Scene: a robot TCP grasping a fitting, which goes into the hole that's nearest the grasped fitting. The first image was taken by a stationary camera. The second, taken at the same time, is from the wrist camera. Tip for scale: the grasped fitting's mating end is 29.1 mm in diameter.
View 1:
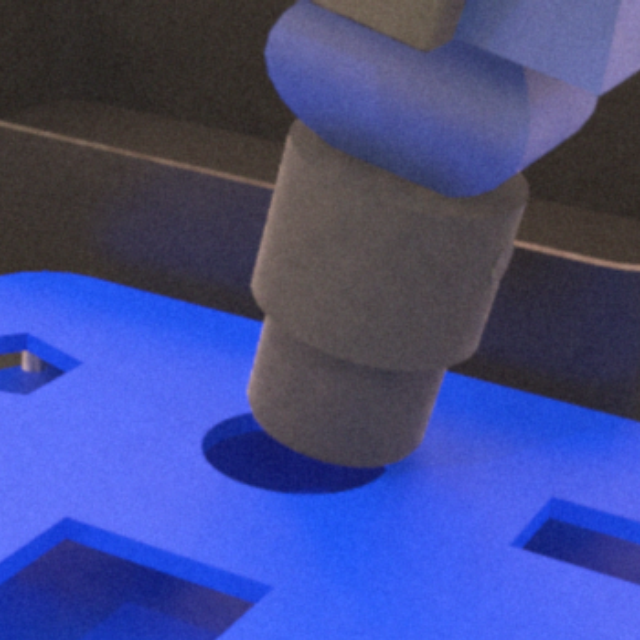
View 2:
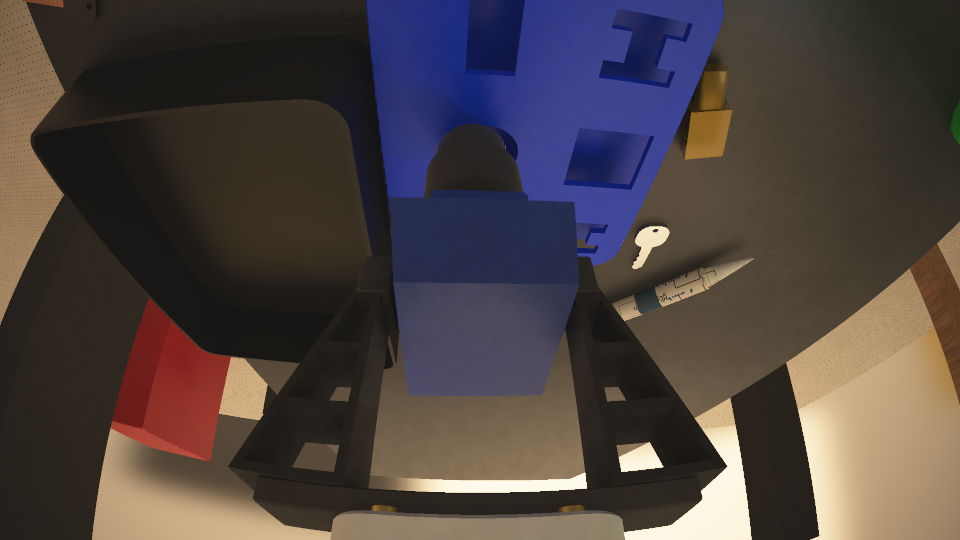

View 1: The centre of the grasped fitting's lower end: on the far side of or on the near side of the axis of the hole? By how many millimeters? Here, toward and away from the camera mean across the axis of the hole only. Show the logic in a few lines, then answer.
View 1: tip at [334, 416], hole at [295, 450]
View 2: tip at [471, 153], hole at [483, 152]
Let g be the gap along the axis, d the offset away from view 1's camera, and s the offset to the right in view 1
s ≈ 5.6 mm
In view 1 it looks 5.8 mm out along the axis: 0.9 g + 0.44 d - 0.01 s = 5.8
In view 2 it looks -4.8 mm across the axis (right is positive): -0.94 d - 0.35 s = -4.8
Solving: g = 5.0 mm, d = 3.0 mm
So: far side, 3.0 mm

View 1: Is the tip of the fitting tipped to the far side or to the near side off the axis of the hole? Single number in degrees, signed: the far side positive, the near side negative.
6

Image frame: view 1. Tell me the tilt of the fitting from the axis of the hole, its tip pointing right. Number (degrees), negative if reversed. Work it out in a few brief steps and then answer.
Tip at [334, 416]
50 mm back along its center line: [419, 127]
If it were straight, that would be at [361, 107]
The difference has a component of 57.8 px right
At about 6.92 px/mm, that's 57.8 / 6.92 = 8.4 mm
Its rear end leans asin(8.4 / 50) = 10° that way, so its tip points left
So: -10

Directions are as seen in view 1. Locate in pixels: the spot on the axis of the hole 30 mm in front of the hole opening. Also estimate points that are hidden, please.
[310, 272]

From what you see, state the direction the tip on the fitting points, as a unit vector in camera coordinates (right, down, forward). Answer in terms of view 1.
[-0.22, 0.82, 0.53]

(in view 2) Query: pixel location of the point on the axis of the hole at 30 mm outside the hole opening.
[483, 204]

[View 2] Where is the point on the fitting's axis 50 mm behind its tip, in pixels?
[475, 230]

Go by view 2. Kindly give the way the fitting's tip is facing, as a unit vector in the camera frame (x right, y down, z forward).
[-0.03, -0.70, 0.71]

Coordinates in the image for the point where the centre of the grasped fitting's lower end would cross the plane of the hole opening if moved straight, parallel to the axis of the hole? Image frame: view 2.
[471, 145]

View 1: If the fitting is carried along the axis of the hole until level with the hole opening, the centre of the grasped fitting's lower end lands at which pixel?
[331, 444]

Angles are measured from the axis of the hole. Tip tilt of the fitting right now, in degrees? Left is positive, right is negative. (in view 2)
+2°

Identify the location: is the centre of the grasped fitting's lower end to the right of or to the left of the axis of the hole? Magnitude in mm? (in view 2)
left, 4.9 mm

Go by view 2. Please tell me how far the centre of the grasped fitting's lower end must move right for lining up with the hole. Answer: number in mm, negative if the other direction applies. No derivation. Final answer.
4.9
